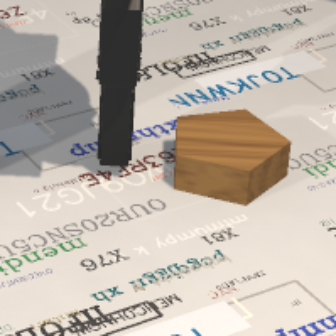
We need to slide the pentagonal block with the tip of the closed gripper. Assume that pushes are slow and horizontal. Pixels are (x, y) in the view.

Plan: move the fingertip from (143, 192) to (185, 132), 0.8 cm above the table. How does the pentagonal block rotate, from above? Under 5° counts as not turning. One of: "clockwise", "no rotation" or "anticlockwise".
clockwise
